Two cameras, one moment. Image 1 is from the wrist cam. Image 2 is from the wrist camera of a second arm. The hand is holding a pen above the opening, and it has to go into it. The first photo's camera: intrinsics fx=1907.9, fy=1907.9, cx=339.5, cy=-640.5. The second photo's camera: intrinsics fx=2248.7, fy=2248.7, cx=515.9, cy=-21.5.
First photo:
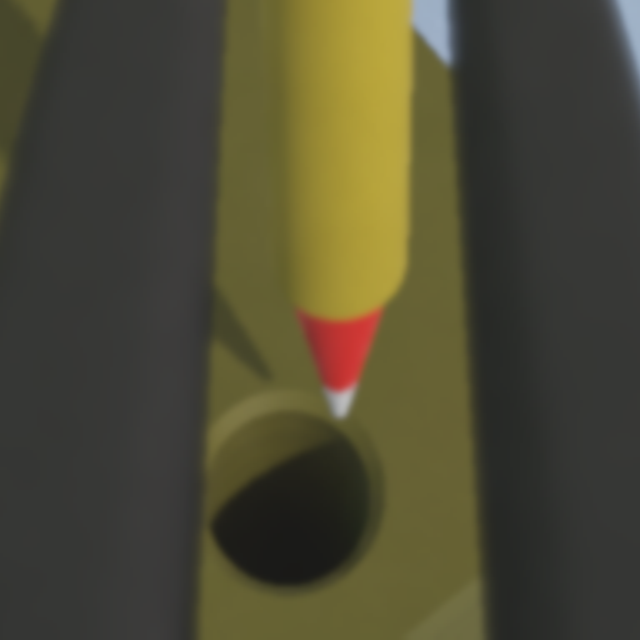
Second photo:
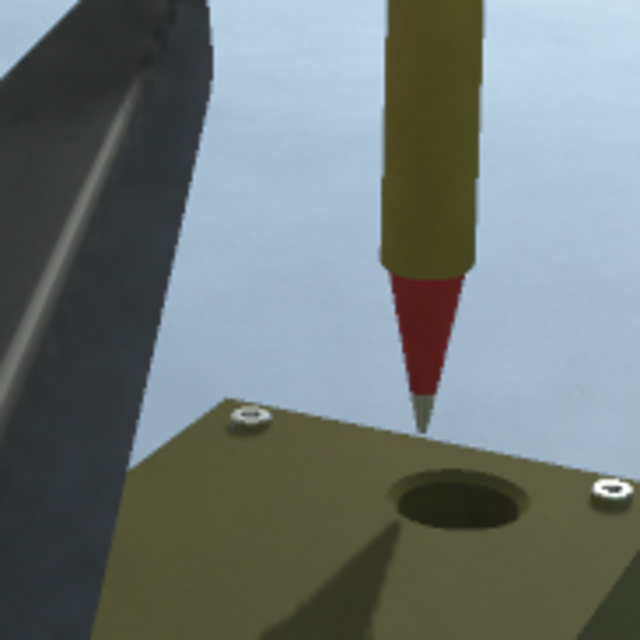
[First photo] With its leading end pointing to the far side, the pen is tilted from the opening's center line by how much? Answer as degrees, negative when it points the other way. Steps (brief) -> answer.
If it were straight, the pen would be seen about 27° from end-on
It's seen about 30° from end-on
Its back end leans 30 - 27 = 3° to the far side, so its leading end points to the near side
Answer: -3

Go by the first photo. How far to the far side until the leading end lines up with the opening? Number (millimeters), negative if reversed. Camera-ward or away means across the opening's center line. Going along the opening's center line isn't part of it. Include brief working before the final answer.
The first photo: leading end at [339, 410], opening at [287, 488]
The second photo: leading end at [422, 431], opening at [458, 498]
Let g be the gap along the axis, d the offset away from the first photo's camera, and s the offset to the right in the first photo
s ≈ 3.2 mm
In the first photo it looks 4.9 mm out along the axis: 0.42 g + 0.91 d - 0.02 s = 4.9
In the second photo it looks 6.1 mm out along the axis: 0.91 g - 0.21 d + 0.36 s = 6.1
Solving: g = 6.1 mm, d = 2.7 mm
Answer: -2.7

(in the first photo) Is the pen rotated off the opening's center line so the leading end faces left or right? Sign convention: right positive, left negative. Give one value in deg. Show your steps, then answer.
Leading end at [339, 410]
30 mm back along its center line: [337, 130]
If it were straight, that would be at [361, 157]
The difference has a component of 26.5 px left
At about 16.39 px/mm, that's 26.5 / 16.39 = 1.6 mm
Its back end leans asin(1.6 / 30) = 3° that way, so its leading end points right
Answer: 3
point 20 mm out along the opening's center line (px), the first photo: [297, 336]
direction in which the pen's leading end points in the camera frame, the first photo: [0.00, 0.86, 0.51]
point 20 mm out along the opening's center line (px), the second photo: [470, 300]
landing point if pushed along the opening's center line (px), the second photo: [418, 490]
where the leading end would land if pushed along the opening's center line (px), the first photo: [335, 454]
